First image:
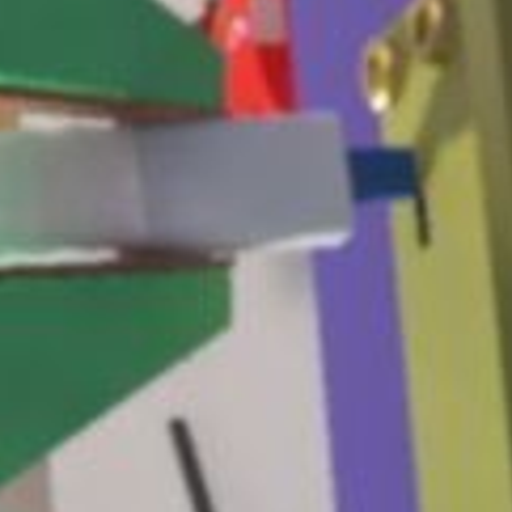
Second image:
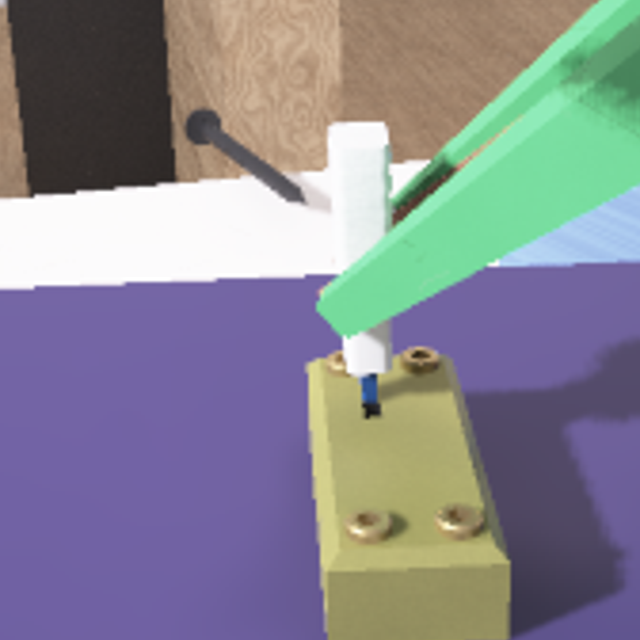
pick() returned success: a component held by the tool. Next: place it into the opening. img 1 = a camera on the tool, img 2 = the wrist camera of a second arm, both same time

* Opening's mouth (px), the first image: (422, 218)
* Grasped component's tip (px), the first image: (413, 172)
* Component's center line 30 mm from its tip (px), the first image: (27, 200)
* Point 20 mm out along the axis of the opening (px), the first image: (170, 223)
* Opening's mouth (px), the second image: (372, 409)
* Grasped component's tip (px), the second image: (369, 395)
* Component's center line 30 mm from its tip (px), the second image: (361, 202)
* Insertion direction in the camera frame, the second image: [0.03, 0.90, 0.44]
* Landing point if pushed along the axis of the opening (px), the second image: (369, 397)
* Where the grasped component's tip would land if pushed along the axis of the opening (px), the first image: (416, 172)
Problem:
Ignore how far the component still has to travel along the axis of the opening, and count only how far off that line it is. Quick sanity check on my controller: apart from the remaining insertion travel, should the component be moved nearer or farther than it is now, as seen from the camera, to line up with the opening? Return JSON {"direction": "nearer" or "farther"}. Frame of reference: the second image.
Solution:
{"direction": "nearer"}
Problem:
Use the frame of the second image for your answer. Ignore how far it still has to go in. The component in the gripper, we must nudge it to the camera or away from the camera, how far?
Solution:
To the camera, 3.7 mm.
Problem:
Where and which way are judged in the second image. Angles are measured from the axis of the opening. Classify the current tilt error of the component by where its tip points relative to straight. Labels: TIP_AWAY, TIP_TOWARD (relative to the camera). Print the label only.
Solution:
TIP_AWAY
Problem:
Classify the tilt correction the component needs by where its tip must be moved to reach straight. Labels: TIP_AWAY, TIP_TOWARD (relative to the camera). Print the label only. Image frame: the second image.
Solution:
TIP_TOWARD
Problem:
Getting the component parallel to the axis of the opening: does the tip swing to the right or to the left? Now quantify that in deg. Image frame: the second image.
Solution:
Left, 1°
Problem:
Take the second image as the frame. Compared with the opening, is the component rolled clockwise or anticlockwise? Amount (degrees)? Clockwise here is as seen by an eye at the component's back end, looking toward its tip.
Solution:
Unclear from this view: somewhere between 16° clockwise and 16° anticlockwise. A closer look or another angle would help.
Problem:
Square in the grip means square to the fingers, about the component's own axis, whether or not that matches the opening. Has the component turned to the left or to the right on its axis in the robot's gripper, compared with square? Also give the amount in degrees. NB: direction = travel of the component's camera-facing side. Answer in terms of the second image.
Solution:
Can't tell exactly from this view: probably between 9° left and 22° right. I'd look again from closer, or from another side.
